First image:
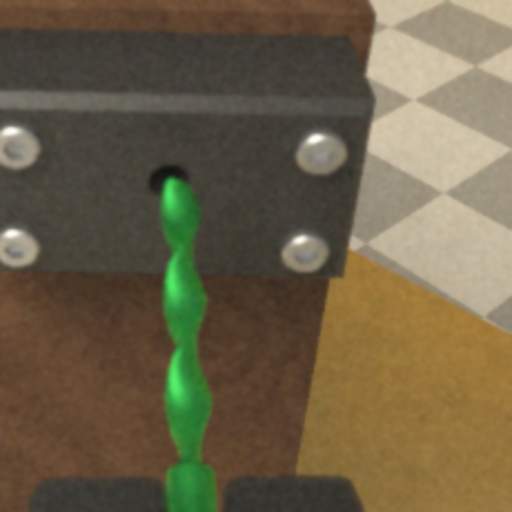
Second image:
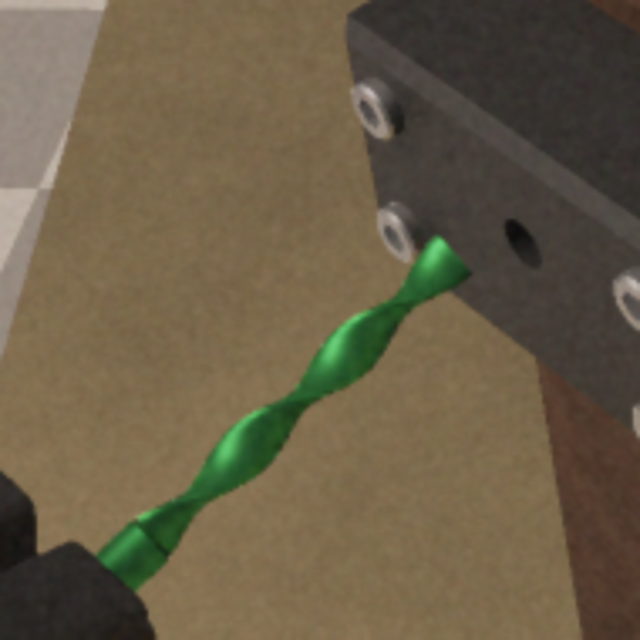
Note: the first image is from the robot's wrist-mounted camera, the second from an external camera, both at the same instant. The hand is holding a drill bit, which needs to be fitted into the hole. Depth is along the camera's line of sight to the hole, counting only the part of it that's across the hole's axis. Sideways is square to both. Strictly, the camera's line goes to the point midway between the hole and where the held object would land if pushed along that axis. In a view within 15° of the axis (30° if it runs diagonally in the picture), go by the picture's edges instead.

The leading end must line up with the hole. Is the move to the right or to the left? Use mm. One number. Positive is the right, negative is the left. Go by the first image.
-1.1
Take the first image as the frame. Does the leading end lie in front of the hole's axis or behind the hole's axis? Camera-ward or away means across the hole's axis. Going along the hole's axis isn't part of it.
In front
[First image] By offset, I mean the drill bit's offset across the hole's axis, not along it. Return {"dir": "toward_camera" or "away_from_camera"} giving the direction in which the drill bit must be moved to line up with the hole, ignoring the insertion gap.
{"dir": "away_from_camera"}
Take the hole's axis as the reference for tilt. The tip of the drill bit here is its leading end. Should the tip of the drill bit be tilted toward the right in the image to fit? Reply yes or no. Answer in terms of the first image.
no
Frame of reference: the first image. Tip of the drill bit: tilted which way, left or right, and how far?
3.7° to the right
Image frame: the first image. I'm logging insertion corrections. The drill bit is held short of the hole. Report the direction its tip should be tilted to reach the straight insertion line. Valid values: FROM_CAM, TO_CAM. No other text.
FROM_CAM
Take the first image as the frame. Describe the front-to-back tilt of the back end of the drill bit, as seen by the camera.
Leaning away from the camera
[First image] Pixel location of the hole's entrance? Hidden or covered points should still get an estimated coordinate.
(169, 181)
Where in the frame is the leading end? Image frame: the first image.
(180, 189)
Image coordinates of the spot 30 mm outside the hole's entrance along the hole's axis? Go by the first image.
(191, 391)
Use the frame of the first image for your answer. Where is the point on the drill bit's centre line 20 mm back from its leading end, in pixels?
(187, 369)
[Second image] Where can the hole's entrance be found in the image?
(522, 243)
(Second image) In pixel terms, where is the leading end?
(453, 255)
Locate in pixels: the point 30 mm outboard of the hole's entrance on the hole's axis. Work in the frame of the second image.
(196, 462)
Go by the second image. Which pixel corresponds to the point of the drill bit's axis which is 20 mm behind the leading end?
(250, 446)
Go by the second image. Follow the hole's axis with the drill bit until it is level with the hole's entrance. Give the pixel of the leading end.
(521, 210)
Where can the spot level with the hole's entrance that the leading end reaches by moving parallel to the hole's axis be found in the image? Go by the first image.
(176, 152)
